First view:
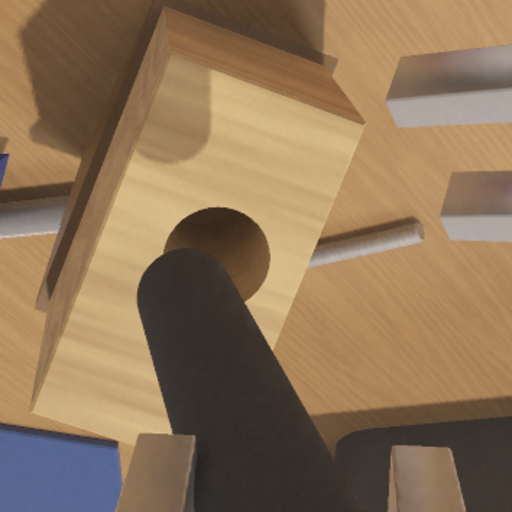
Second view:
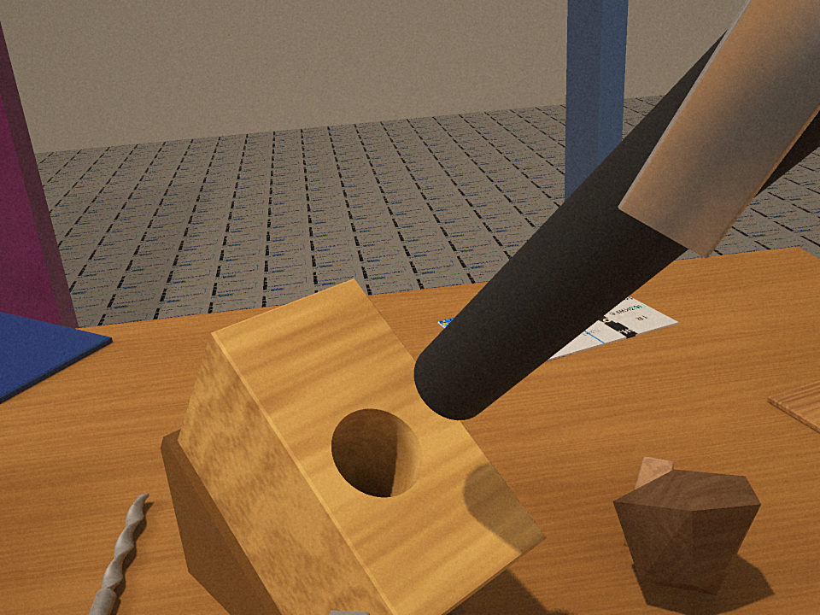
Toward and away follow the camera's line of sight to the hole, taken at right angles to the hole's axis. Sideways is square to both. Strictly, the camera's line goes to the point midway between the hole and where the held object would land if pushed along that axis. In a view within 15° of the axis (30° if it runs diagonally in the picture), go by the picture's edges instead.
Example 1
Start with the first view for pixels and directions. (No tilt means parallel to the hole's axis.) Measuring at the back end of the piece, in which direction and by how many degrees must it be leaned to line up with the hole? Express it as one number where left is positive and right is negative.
+6°
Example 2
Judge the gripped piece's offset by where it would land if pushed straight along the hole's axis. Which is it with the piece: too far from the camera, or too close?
Too close to the camera, 4.1 mm.
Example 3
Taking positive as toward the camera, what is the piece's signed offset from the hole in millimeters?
+4.1 mm
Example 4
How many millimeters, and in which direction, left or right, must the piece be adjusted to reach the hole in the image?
6.1 mm, right
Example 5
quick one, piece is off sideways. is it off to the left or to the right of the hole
to the left
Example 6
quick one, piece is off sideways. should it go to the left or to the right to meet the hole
to the right
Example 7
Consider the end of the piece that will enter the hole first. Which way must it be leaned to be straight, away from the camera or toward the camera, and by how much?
Toward the camera, 5°
